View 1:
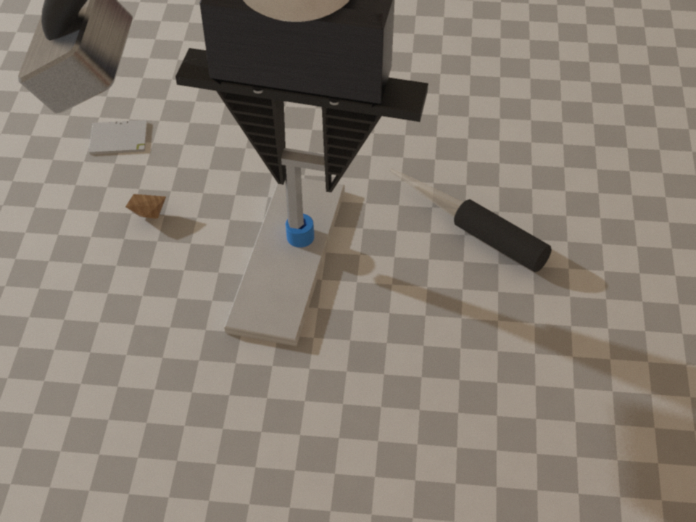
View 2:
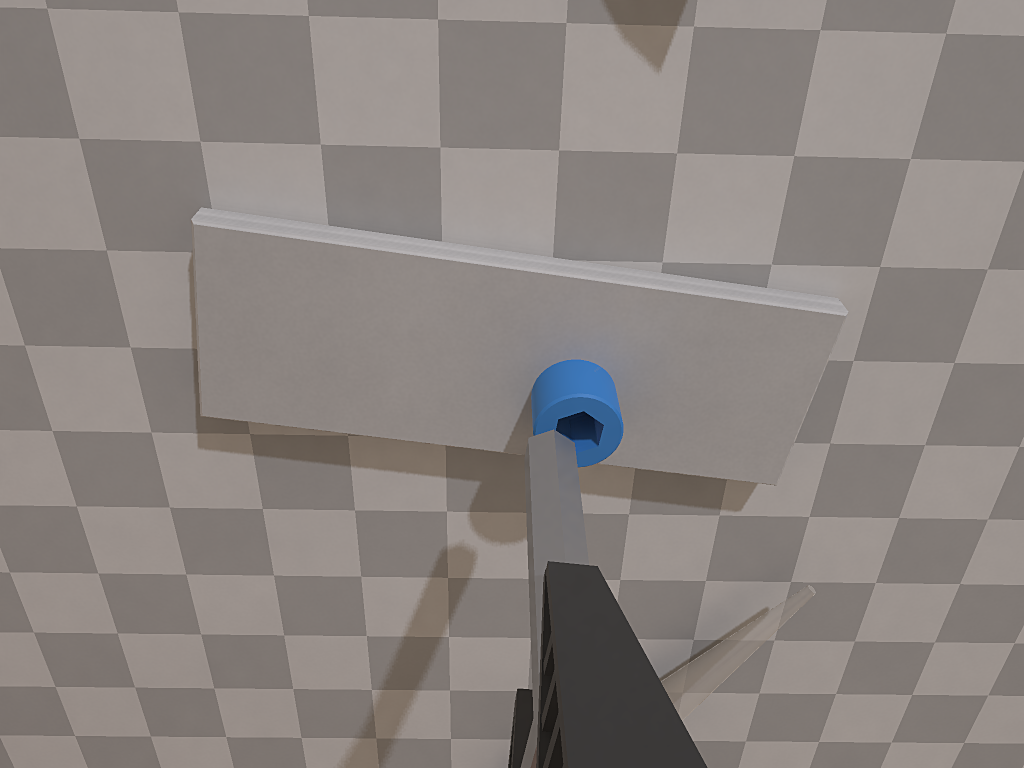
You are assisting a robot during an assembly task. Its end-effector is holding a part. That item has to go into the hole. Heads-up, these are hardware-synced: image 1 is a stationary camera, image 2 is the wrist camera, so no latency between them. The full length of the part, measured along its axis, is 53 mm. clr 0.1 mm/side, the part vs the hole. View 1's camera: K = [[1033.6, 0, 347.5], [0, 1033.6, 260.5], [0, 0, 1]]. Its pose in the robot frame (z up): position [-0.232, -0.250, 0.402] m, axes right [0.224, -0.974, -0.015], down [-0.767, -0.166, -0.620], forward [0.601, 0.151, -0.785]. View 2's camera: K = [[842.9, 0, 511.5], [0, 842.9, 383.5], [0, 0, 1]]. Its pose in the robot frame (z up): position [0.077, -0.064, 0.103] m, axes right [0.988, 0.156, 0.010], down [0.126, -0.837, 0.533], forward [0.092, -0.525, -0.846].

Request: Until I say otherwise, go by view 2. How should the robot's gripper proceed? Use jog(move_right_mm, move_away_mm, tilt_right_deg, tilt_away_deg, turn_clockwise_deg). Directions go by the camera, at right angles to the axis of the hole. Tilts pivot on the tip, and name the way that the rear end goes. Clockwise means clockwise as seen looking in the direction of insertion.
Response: jog(4.9, 1.7, 0, -1, 1)
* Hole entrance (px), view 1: [299, 223]
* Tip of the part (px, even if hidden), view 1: [295, 223]
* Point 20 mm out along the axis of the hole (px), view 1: [297, 197]
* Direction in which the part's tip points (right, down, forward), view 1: [0.00, 0.62, 0.79]
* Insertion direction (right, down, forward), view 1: [0.02, 0.62, 0.78]
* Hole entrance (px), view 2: [578, 433]
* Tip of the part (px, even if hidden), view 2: [549, 448]
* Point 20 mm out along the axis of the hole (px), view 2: [589, 514]
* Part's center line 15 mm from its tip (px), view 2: [554, 514]
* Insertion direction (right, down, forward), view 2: [-0.01, -0.53, 0.85]
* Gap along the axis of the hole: 5.8 mm
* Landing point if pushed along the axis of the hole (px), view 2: [547, 427]
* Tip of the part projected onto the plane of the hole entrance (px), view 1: [296, 230]

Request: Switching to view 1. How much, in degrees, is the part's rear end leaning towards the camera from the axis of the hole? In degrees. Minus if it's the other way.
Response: 0

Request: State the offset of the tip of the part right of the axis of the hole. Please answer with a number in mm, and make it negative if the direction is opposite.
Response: -1.9

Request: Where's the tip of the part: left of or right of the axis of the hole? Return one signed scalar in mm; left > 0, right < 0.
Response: +1.9
